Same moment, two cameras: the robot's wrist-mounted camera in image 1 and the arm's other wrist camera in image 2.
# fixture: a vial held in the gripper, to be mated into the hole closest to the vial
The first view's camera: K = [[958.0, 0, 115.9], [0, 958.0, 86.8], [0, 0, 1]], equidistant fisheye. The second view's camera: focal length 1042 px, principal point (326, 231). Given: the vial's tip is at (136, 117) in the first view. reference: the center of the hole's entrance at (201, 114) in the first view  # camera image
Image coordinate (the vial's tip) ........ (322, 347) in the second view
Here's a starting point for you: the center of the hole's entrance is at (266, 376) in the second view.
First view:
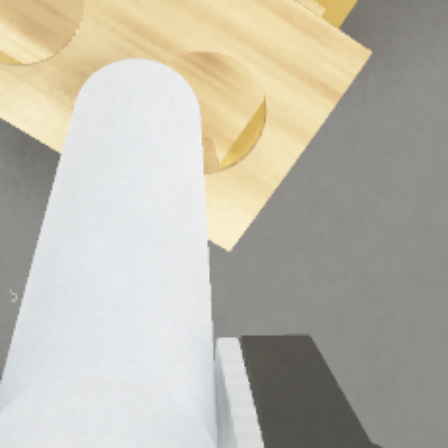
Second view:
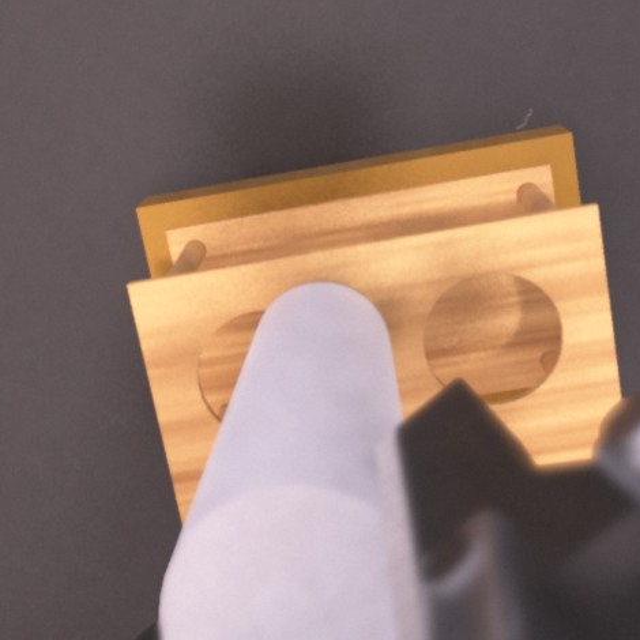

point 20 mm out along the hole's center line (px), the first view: (211, 149)
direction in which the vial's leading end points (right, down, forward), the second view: [0.02, -0.14, 0.99]
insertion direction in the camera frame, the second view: [0.01, -0.23, 0.97]

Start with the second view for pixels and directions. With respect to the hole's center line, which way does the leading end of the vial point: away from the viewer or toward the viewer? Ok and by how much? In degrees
5 deg away

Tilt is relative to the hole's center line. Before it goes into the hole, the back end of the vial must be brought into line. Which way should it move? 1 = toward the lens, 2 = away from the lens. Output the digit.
2

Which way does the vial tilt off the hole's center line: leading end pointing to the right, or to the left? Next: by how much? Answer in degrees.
1 deg right
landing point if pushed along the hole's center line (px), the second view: (322, 337)
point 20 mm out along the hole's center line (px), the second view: (258, 420)
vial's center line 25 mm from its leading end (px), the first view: (131, 174)
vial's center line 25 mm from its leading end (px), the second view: (318, 388)
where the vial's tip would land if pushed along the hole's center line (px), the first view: (136, 108)
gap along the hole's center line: 5.7 mm

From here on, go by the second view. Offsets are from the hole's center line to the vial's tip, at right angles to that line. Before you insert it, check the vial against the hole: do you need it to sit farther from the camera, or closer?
Farther

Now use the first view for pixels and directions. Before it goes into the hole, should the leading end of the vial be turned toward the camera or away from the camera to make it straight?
away
